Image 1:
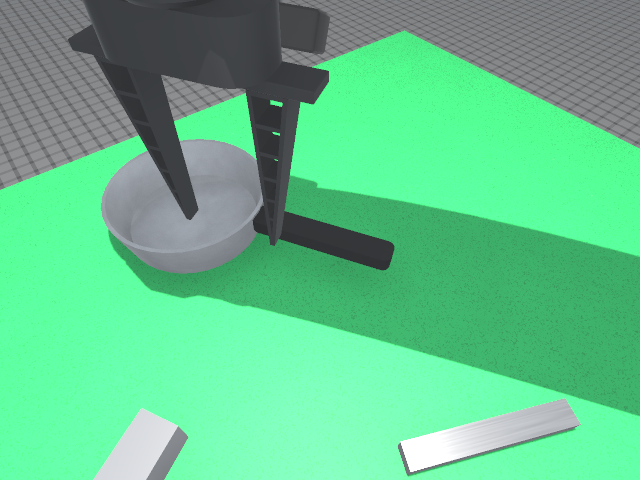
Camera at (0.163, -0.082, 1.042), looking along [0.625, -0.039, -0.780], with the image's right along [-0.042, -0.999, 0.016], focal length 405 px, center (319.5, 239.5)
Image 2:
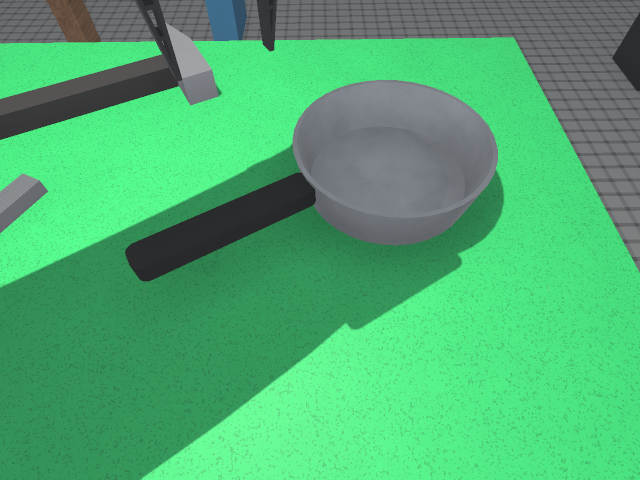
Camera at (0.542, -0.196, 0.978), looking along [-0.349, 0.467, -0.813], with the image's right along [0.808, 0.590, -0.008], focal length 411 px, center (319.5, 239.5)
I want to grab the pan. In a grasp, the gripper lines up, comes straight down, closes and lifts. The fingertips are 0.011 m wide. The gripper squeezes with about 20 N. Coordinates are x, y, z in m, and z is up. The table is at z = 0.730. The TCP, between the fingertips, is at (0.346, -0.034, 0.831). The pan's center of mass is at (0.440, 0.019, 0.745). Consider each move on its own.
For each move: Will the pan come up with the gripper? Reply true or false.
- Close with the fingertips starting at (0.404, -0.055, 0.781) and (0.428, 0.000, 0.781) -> false
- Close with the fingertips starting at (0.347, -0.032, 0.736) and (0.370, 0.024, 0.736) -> false
